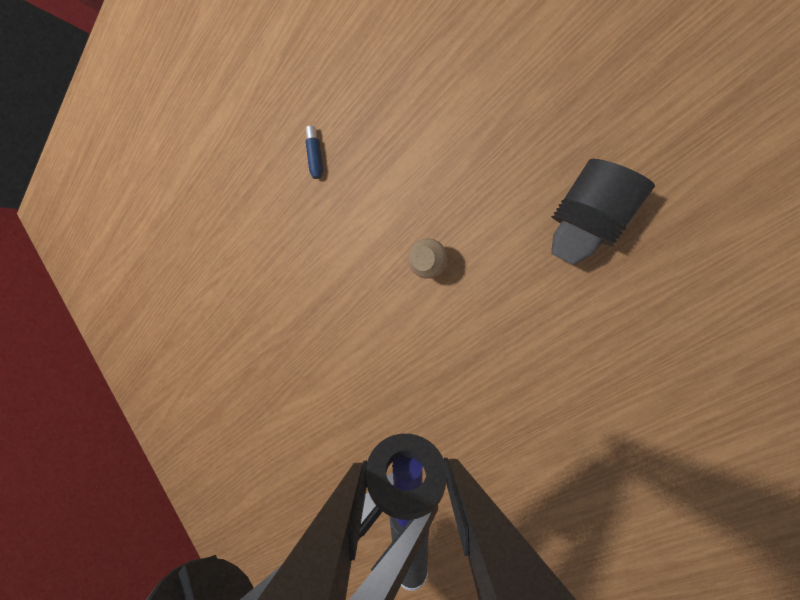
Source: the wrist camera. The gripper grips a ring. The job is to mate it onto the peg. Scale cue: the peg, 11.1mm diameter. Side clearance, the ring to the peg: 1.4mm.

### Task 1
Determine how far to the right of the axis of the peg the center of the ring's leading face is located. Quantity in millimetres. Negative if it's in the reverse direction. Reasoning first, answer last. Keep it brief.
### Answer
Leading end at (405, 476), peg at (407, 465)
Gap along the axis ≈ 1.9 mm
Pushed straight on, it lands at (406, 479)
Its miss has a component of 1.8 px left
Scale that way ≈ 2.8 px/mm
Offset = 1.8 / 2.8 = 0.6 mm
Final answer: -0.6

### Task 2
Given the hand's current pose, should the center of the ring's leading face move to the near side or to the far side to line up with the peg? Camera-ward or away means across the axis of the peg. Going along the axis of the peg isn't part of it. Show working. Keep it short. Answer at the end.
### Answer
Leading end at (405, 476), peg at (407, 465)
Gap along the axis ≈ 1.9 mm
Pushed straight on, it lands at (406, 479)
Its miss has a component of 13.3 px to the near side
Scale that way ≈ 2.78 px/mm
Offset = 13.3 / 2.78 = 4.8 mm
Final answer: far side
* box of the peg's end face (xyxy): [392, 451, 422, 481]
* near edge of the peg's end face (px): (408, 481)
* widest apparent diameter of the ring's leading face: 81 px
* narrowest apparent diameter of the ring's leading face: 78 px
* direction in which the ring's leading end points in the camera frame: [-0.01, 0.84, 0.55]
